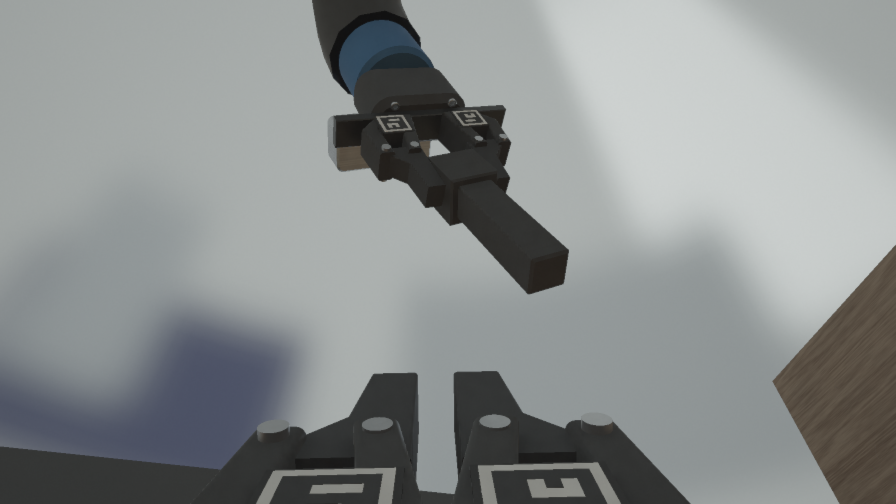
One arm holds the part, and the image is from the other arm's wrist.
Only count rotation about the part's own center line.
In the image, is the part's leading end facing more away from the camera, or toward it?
Toward
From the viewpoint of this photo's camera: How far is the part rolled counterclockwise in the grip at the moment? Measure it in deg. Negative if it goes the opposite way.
5
